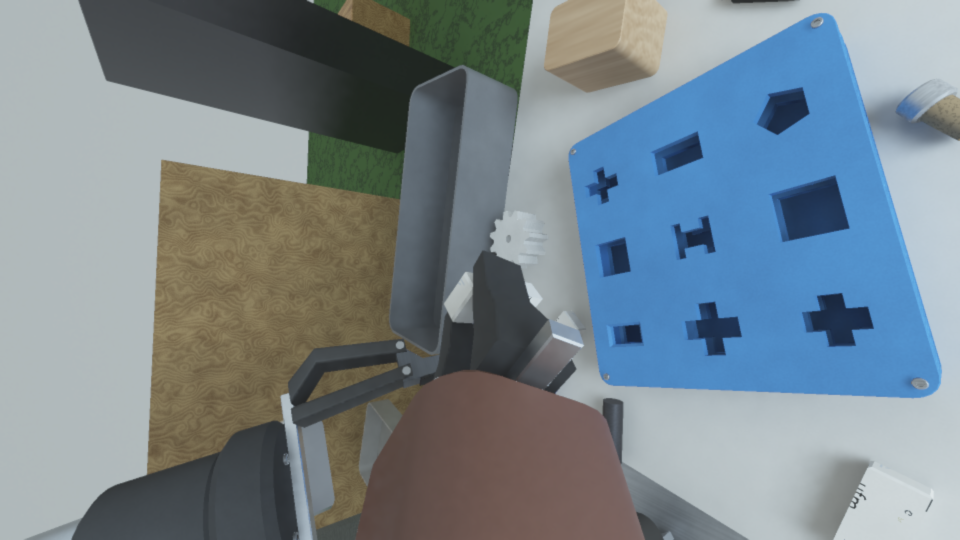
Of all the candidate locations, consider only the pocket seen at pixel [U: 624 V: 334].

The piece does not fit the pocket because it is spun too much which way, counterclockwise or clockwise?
counterclockwise
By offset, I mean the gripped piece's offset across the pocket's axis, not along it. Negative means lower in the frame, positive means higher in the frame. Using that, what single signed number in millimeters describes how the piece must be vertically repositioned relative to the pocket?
-20 mm
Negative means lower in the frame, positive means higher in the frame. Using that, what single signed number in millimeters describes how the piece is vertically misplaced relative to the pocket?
+20 mm
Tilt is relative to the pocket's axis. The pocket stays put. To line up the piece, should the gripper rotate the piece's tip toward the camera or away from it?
Rotate the tip 3° toward the camera.
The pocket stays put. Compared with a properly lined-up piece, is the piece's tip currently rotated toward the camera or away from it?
The tip is rotated 3° away from the camera.
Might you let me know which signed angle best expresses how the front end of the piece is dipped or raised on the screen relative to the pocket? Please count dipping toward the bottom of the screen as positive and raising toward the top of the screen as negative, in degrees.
+6°
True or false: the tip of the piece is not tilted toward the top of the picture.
True
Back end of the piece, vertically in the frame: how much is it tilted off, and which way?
6°, up
